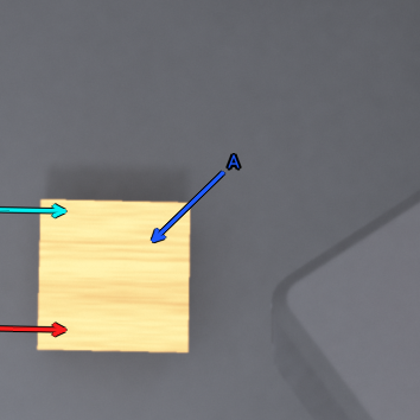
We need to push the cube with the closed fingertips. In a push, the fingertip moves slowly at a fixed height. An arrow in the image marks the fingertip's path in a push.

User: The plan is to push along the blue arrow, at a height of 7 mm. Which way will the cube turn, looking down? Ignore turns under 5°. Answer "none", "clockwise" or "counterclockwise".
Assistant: none
